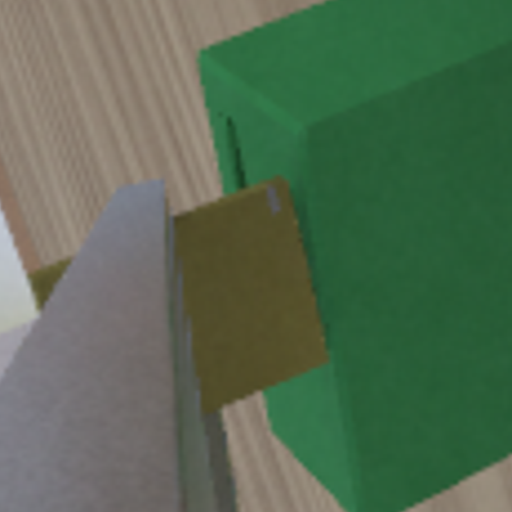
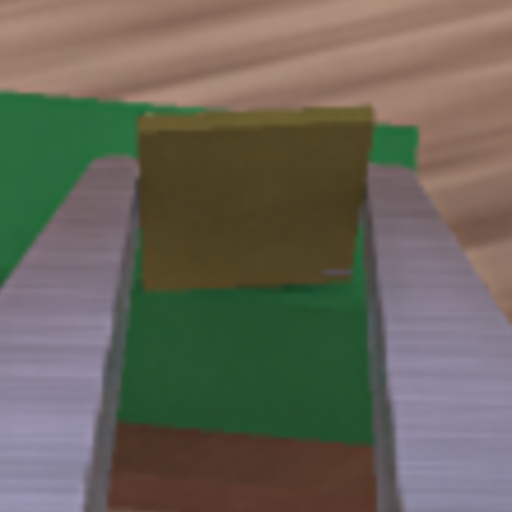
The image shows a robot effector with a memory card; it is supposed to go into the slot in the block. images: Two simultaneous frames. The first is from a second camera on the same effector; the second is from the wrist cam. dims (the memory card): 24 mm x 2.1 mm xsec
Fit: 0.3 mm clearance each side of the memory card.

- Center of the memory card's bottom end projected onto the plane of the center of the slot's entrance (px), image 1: [315, 266]
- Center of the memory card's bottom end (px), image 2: [246, 279]
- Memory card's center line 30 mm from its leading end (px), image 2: [255, 129]
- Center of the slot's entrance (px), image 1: [244, 205]
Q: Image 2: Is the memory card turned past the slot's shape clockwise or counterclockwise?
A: counterclockwise
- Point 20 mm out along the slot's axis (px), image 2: [264, 61]
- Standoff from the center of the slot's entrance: 1.2 mm
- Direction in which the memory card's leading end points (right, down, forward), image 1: [0.90, -0.36, 0.23]
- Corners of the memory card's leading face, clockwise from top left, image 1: [280, 174], [288, 179], [330, 361], [322, 355]
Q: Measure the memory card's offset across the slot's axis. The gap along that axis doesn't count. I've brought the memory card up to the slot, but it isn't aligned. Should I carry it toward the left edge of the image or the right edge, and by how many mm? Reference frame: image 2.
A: The right edge, 1.3 mm
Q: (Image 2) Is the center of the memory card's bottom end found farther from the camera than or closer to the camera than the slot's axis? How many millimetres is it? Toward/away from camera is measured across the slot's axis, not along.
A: Closer, 17.7 mm
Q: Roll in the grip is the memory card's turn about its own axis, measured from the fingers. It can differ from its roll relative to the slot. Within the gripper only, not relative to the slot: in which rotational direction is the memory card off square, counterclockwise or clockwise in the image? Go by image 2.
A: Counterclockwise
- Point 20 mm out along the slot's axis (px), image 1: [103, 266]
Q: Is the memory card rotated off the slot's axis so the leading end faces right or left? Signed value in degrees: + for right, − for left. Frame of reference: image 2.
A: -1
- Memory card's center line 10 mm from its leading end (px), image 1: [230, 300]
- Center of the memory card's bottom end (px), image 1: [306, 270]
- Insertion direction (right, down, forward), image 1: [0.88, -0.39, 0.26]
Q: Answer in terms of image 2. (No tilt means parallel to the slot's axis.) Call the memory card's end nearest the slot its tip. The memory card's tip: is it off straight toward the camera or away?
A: Toward, by 2°.
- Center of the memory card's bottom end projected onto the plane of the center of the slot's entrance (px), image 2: [246, 284]
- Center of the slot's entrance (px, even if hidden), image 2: [261, 157]
